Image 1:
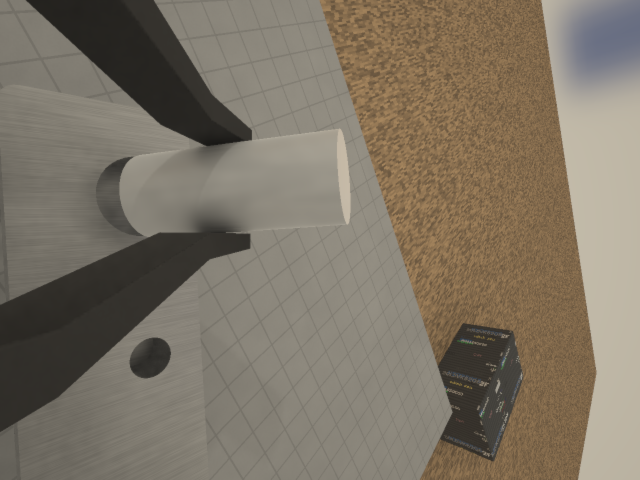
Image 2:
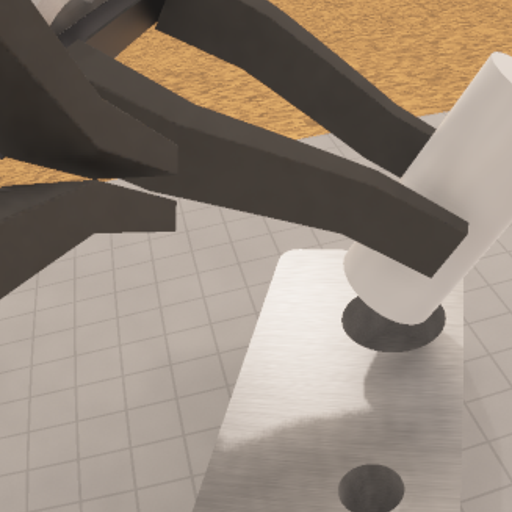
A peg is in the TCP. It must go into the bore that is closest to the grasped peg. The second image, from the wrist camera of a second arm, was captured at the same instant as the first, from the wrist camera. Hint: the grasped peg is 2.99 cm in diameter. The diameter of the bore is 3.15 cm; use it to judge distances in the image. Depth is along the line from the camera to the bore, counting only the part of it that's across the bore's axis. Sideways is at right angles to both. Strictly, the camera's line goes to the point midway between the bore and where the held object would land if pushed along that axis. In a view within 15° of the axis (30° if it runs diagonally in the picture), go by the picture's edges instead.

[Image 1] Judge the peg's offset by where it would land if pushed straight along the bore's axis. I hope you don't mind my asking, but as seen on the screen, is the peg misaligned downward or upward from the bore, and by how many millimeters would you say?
Downward, 1 mm
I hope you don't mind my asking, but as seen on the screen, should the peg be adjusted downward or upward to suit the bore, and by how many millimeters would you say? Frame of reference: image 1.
Upward, 1 mm
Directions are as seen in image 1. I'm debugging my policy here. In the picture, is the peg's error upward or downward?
Downward
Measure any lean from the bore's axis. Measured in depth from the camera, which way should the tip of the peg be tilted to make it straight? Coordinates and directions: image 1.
Away from the camera
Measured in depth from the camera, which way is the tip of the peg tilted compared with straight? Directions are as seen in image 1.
Toward the camera
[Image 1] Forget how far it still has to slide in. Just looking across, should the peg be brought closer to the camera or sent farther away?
farther away
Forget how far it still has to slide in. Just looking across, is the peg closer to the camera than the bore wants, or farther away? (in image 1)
closer
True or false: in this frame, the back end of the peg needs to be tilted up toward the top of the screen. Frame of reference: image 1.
True
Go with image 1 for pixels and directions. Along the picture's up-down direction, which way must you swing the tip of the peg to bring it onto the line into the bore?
Downward
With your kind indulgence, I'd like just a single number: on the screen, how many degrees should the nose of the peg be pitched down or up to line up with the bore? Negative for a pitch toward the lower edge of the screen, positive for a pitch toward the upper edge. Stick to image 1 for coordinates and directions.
-11°
